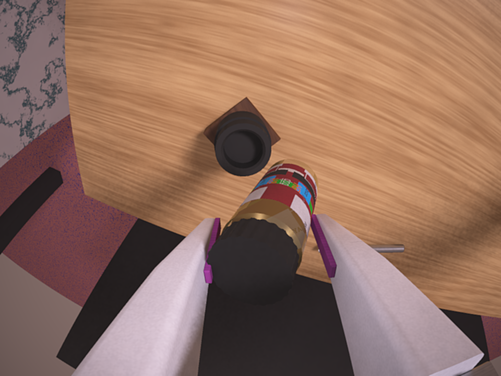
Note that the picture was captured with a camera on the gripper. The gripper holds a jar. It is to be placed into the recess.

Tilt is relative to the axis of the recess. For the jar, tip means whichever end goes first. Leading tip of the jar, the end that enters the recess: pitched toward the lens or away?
Away
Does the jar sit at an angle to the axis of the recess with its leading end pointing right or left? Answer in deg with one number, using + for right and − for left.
20
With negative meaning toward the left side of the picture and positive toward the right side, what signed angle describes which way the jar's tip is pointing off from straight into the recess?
+20°
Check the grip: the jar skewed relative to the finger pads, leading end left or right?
right
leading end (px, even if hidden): (291, 184)
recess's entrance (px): (243, 150)
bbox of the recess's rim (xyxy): [223, 131, 263, 169]
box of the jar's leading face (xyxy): [268, 161, 315, 205]
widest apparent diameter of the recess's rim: 40 px
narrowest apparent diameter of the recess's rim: 38 px
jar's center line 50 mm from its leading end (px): (271, 227)
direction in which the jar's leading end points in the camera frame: [0.31, -0.38, 0.87]
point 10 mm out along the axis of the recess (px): (243, 154)
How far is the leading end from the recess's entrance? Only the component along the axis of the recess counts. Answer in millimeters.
Unclear from this far: about 68 to 92 mm. A closer look would help.
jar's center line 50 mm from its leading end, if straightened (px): (313, 234)
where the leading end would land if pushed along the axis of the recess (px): (274, 145)
